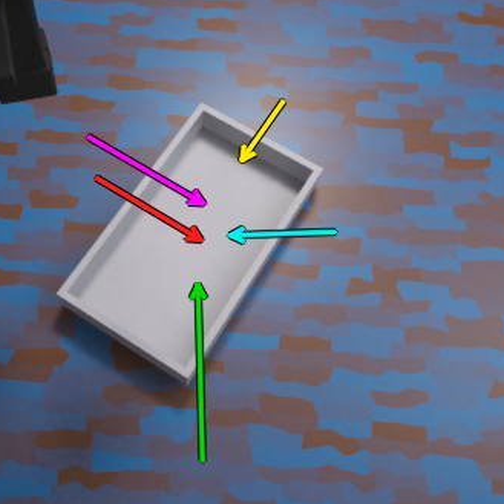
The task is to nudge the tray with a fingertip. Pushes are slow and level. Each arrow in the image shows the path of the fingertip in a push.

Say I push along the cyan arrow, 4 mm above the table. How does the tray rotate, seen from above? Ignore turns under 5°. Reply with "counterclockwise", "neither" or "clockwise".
counterclockwise
